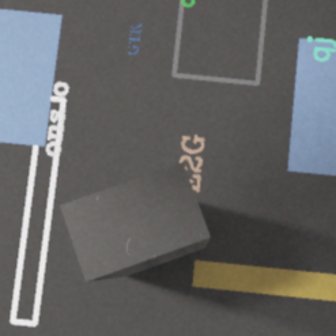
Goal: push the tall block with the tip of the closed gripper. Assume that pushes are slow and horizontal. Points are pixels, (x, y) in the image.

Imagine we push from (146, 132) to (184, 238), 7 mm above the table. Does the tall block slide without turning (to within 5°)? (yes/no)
no
